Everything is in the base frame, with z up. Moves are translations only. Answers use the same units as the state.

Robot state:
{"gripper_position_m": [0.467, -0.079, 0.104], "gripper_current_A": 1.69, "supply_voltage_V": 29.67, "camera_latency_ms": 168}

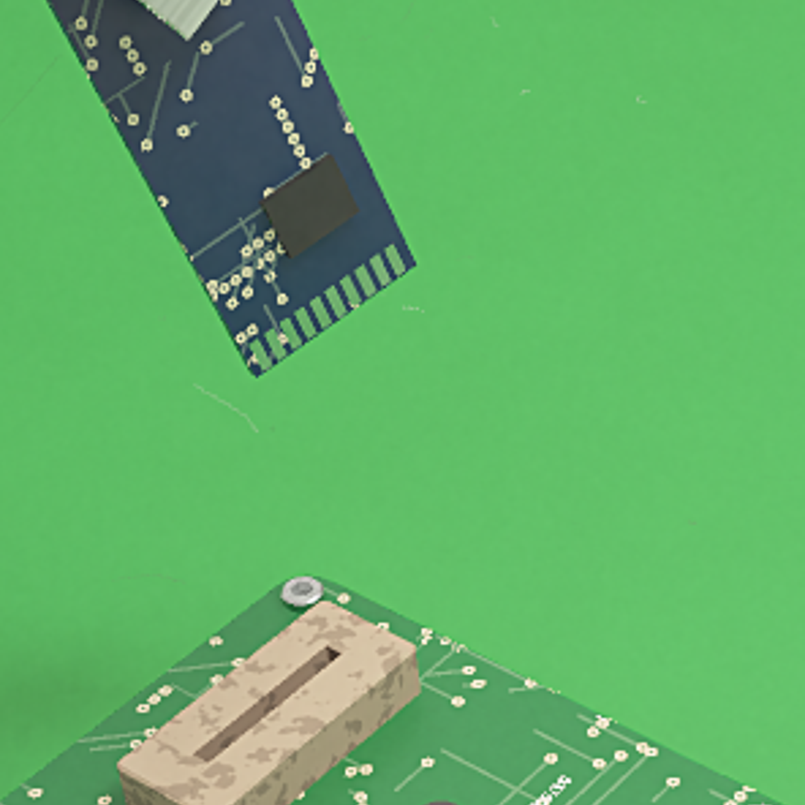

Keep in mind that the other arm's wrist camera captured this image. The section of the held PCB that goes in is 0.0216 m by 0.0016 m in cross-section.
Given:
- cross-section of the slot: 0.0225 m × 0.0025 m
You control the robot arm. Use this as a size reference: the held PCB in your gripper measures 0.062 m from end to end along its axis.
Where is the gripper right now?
[0.467, -0.079, 0.104]
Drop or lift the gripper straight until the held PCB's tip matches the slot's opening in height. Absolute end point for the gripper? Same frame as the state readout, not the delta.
[0.467, -0.079, 0.062]
